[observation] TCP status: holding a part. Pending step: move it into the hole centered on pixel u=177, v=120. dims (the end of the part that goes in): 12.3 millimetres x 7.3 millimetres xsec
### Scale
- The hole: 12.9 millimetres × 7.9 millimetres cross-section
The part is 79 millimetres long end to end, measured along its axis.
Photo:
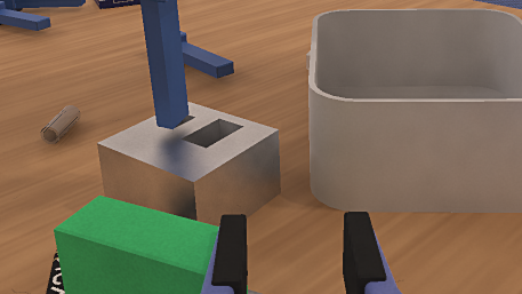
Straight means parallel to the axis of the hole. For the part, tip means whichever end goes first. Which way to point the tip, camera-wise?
Toward the camera.
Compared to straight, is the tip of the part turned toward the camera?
No
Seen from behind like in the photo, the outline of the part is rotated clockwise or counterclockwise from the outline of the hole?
counterclockwise
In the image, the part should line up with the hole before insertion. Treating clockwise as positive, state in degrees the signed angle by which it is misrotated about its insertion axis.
-14.7°
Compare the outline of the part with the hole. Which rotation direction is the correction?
Clockwise
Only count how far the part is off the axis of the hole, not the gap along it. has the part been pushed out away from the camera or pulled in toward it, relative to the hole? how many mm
pulled in toward the camera, 6.9 mm
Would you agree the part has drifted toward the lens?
Yes
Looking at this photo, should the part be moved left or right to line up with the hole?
It should be moved right.
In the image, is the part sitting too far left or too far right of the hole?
Left
